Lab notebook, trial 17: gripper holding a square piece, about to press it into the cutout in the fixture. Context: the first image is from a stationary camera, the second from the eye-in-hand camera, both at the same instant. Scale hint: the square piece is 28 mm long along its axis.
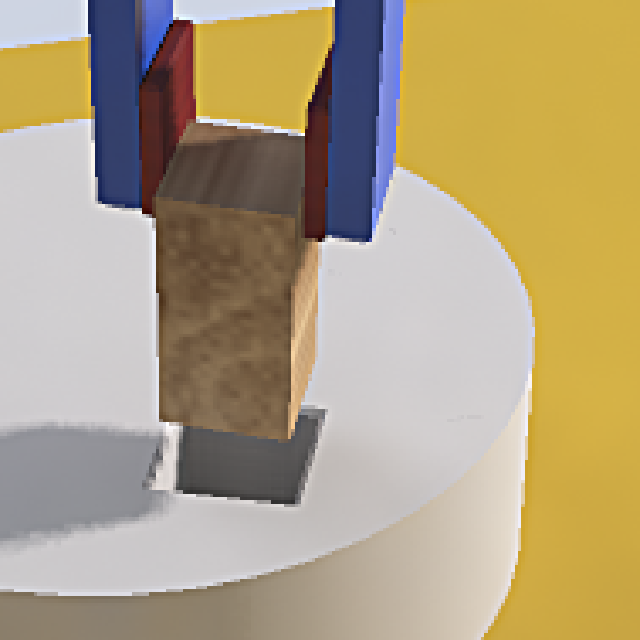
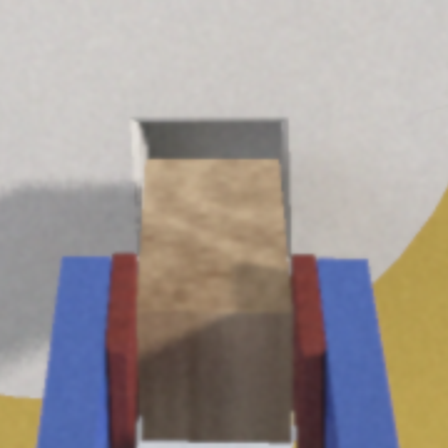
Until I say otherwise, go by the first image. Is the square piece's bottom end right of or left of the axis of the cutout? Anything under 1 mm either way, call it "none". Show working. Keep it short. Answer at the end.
Tip at (239, 389), cutout at (236, 447)
Gap along the axis ≈ 7.5 mm
Pushed straight in, it lands at (241, 445)
Its miss has a component of 4.5 px right
Scale that way ≈ 9.26 px/mm
Offset = 4.5 / 9.26 = 0.5 mm
Answer: none

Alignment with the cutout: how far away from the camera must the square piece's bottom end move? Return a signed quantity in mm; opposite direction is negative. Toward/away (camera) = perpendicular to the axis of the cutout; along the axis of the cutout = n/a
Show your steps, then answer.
The first image: tip at (239, 389), cutout at (236, 447)
The second image: tip at (212, 218), cutout at (211, 190)
Let g be the gap along the axis, d the offset away from the first image's camera, and s the offset to the right in the first image
s ≈ 0.5 mm
In the first image it looks 6.1 mm out along the axis: 0.78 g + 0.62 d = 6.1
In the second image it looks 2.8 mm out along the axis: 0.44 g - 0.85 d - 0.29 s = 2.8
Solving: g = 7.5 mm, d = 0.4 mm
Answer: -0.4

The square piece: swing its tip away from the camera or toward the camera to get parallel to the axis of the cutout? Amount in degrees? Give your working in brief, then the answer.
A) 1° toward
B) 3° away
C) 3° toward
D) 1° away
If it were straight, the square piece would be seen about 53° from end-on
It's seen about 50° from end-on
Its tail end leans 53 - 50 = 3° toward the camera, so its tip points away from the camera
Answer: C
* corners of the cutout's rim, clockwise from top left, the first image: (183, 397), (319, 412), (293, 500), (150, 484)
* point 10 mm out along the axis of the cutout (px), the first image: (234, 372)
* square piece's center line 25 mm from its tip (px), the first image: (240, 194)
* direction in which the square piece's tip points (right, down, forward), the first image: [-0.03, 0.77, 0.64]
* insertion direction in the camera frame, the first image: [0.00, 0.80, 0.59]
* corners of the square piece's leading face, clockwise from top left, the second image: (145, 159), (278, 159), (279, 275), (148, 275)
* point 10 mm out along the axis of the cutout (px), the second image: (208, 233)
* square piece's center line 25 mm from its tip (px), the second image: (215, 357)
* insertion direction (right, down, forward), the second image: [0.13, -0.27, 0.95]
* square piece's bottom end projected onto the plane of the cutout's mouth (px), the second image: (215, 186)
